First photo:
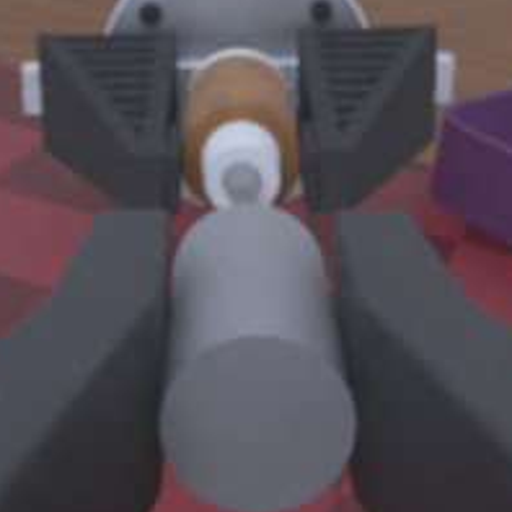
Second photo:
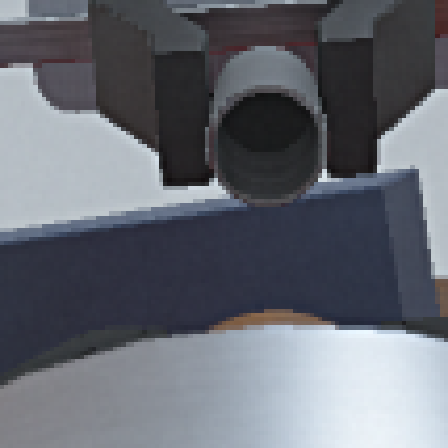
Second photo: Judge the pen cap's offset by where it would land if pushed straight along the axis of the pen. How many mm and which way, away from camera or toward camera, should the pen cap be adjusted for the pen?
8.3 mm away from the camera.
